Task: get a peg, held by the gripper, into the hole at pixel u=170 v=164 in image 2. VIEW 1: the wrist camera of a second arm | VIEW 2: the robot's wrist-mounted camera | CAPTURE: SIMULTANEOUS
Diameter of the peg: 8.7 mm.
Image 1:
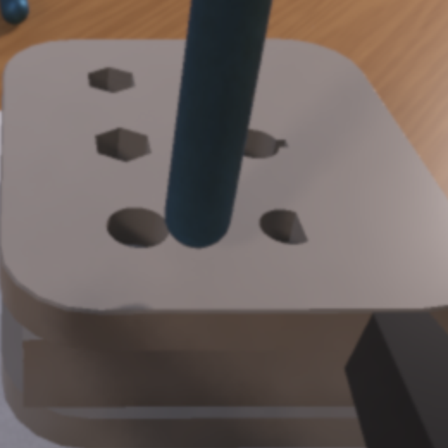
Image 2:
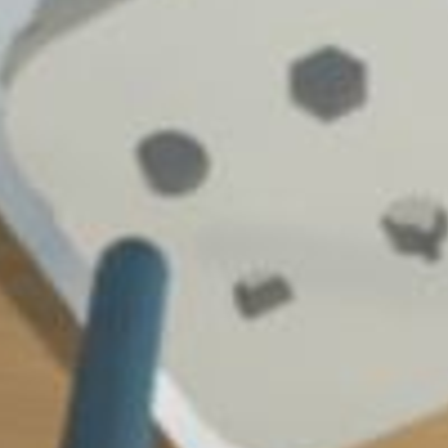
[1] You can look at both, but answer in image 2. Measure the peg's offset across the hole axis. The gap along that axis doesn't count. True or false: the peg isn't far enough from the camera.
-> False

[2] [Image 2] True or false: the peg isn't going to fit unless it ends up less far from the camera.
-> True

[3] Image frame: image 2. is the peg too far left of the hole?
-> yes

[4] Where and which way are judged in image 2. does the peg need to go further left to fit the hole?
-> no

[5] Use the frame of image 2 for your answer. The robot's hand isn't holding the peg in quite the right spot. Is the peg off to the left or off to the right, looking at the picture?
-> It's off to the left.
